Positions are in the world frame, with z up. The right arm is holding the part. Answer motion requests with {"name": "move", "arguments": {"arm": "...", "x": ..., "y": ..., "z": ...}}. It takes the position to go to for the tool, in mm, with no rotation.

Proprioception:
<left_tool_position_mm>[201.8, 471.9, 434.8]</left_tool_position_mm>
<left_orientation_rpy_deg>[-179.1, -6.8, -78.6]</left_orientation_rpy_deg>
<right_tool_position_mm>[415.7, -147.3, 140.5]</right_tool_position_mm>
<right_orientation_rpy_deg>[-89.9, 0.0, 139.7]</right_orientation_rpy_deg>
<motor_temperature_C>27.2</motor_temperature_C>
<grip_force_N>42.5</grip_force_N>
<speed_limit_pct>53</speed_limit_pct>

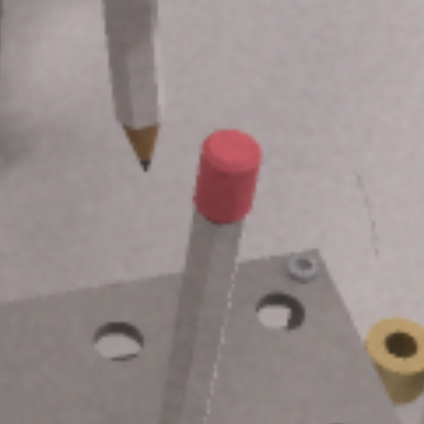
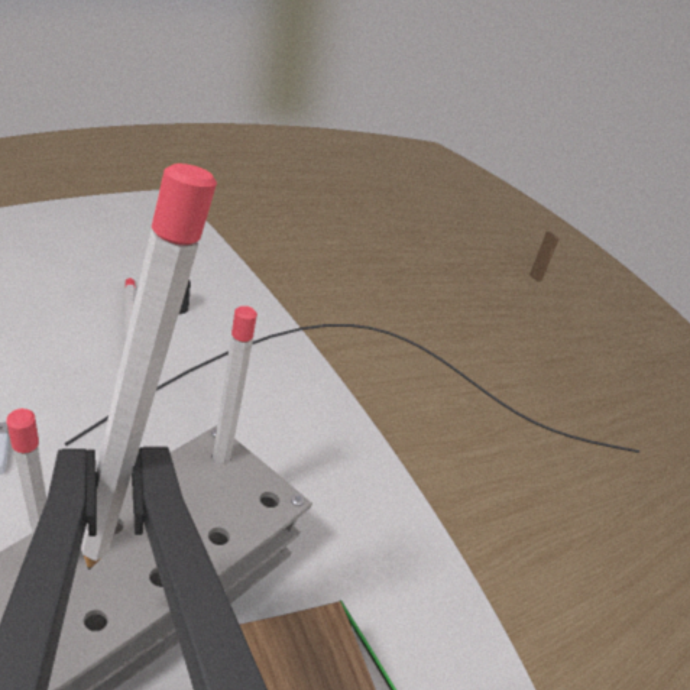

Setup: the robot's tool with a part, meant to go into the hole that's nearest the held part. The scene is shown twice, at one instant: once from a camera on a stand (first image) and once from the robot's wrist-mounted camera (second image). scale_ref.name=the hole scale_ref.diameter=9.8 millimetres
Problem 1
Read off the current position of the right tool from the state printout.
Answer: [415.7, -147.3, 140.5]
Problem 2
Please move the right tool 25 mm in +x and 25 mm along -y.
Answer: {"name": "move", "arguments": {"arm": "right", "x": 440.7, "y": -172.3, "z": 140.5}}
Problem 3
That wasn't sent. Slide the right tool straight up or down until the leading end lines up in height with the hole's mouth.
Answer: {"name": "move", "arguments": {"arm": "right", "x": 415.7, "y": -147.3, "z": 95.9}}
